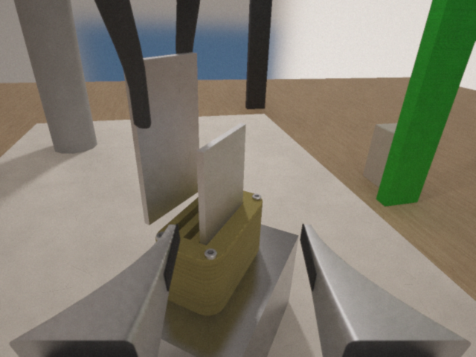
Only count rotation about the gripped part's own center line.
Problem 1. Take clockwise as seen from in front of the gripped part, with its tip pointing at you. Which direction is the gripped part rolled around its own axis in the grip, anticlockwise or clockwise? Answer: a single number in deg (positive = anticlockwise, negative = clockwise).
+15
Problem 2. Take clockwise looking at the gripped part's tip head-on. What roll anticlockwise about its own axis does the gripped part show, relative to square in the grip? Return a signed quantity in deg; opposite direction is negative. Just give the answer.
+15
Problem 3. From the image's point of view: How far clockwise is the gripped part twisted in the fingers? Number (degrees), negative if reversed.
+15
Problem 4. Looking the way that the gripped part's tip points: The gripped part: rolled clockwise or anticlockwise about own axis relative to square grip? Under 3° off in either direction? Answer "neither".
clockwise
